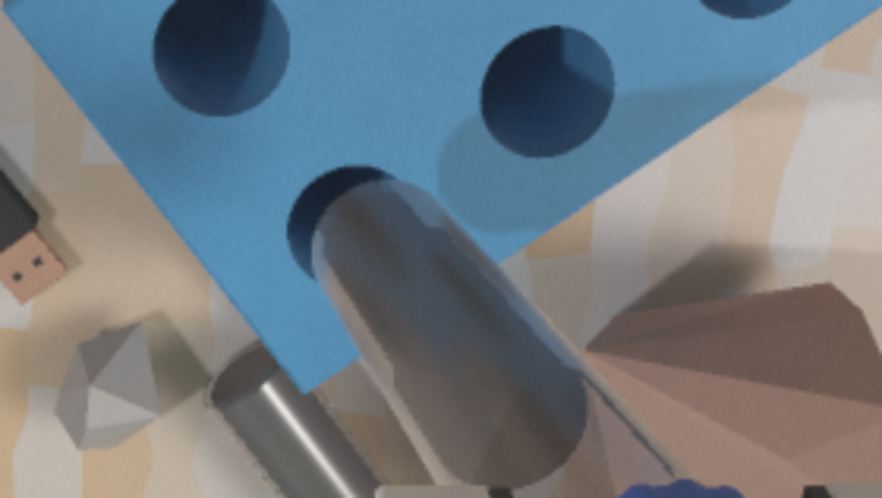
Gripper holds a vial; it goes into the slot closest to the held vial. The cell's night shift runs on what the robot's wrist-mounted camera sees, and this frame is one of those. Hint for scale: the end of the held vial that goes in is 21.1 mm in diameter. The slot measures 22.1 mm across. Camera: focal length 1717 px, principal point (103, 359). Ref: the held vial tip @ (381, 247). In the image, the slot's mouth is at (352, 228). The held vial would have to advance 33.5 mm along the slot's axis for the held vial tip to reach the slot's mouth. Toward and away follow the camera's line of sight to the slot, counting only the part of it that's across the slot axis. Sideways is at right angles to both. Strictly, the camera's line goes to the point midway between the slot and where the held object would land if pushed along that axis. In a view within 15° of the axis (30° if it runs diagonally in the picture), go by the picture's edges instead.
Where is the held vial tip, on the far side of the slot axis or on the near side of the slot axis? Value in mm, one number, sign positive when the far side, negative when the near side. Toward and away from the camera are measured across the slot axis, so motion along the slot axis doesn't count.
-9
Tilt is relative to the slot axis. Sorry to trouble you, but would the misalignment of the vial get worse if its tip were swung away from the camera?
Yes
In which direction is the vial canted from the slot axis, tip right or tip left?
left
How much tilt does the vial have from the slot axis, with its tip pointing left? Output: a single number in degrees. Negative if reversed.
3
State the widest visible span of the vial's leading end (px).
131
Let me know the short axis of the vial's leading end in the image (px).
120
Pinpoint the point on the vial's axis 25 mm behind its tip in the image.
(421, 301)
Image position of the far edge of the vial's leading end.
(408, 300)
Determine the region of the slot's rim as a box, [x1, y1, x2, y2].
[286, 164, 417, 289]
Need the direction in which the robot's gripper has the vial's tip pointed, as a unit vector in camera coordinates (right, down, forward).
[-0.06, -0.35, 0.94]
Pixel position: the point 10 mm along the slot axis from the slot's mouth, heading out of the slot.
(362, 249)
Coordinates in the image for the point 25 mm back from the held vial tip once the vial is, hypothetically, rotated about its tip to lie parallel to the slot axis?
(416, 313)
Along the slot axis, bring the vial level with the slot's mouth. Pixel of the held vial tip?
(343, 175)
